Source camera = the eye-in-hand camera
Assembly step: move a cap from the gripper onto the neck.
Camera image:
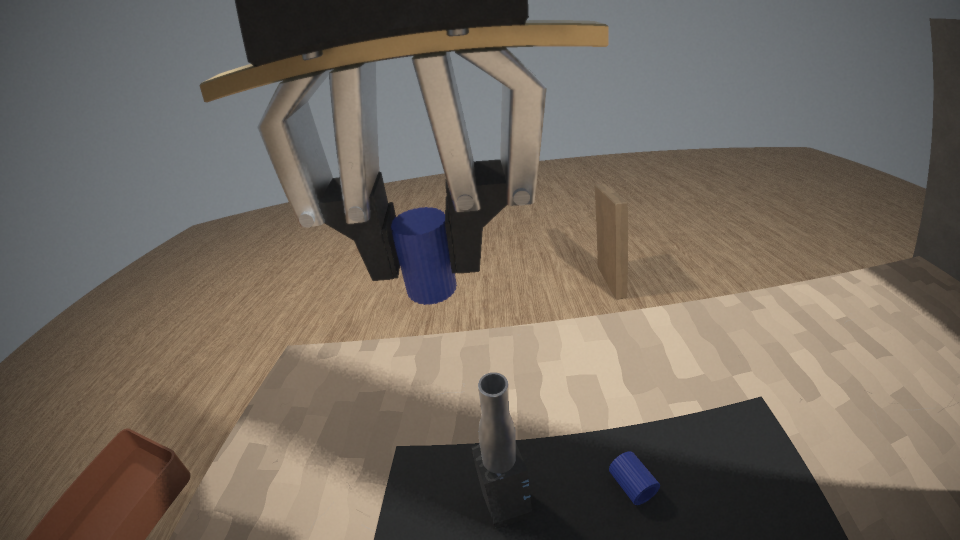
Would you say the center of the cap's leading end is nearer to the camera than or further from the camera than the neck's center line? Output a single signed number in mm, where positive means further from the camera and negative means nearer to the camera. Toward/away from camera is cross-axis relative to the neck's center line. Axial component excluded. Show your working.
Leading end at x=431, y=288, neck at x=493, y=384
Gap along the axis ≈ 25.7 mm
Pushed straight on, it lands at x=441, y=337
Its miss has a component of 53.5 px further from the camera
Scale that way ≈ 2.13 px/mm
Offset = 53.5 / 2.13 = 25.1 mm
Answer: 25.1

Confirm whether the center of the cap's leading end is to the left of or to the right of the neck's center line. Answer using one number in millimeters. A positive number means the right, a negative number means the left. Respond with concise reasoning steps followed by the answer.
Leading end at x=431, y=288, neck at x=493, y=384
Gap along the axis ≈ 25.7 mm
Pushed straight on, it lands at x=441, y=337
Its miss has a component of 43.7 px to the left
Scale that way ≈ 2.74 px/mm
Offset = 43.7 / 2.74 = 15.9 mm
Answer: -15.9
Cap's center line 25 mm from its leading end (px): x=419, y=225
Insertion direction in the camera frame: [0.07, 0.78, 0.63]
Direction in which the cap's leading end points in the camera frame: [0.09, 0.80, 0.60]
